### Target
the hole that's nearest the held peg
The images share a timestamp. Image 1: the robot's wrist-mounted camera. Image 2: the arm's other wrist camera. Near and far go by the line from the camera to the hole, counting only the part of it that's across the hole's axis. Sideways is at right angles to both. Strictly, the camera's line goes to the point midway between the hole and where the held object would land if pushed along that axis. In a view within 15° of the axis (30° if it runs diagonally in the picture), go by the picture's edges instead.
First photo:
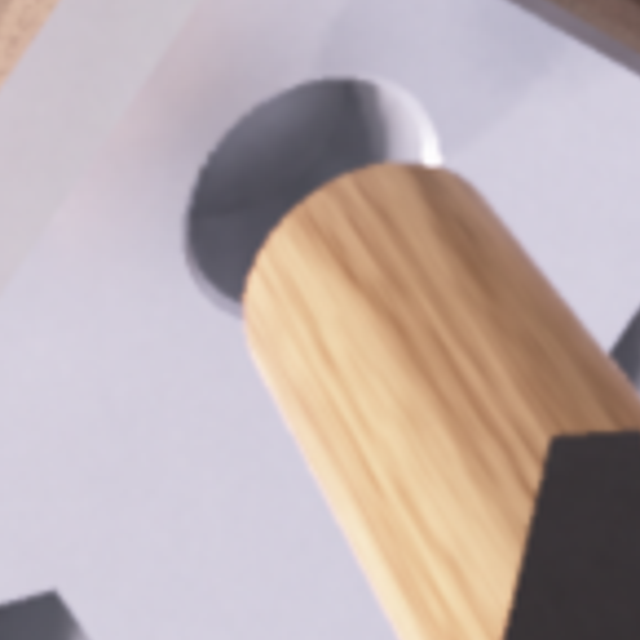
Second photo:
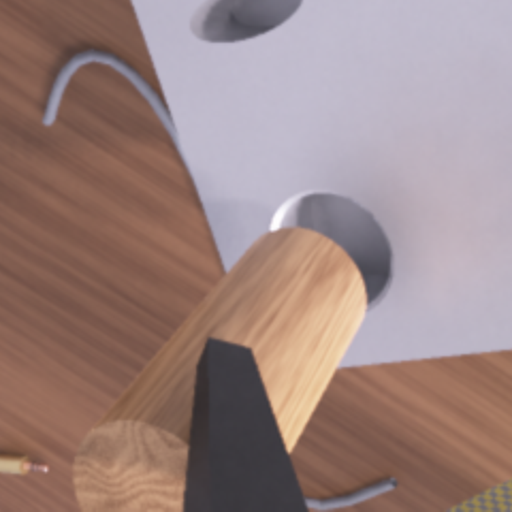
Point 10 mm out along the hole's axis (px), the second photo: [310, 272]
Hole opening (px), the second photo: [329, 253]
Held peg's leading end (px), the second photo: [302, 287]
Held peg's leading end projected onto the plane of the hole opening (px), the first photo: [306, 200]
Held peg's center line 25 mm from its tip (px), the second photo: [252, 358]
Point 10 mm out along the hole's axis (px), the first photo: [359, 252]
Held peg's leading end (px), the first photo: [376, 284]
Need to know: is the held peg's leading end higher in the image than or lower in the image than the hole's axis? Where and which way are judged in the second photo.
Lower
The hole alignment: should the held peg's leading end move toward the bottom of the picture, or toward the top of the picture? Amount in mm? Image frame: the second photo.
Up, 0.9 mm
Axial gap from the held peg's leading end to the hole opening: 15.5 mm
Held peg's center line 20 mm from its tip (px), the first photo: [461, 415]
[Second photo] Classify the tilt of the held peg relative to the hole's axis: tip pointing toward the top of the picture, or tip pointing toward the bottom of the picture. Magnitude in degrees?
Up, 6°
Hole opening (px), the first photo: [314, 199]
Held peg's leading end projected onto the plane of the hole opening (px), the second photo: [332, 257]
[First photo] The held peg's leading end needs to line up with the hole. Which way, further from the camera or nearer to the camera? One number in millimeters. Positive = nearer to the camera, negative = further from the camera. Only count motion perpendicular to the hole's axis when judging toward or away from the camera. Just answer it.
-0.7
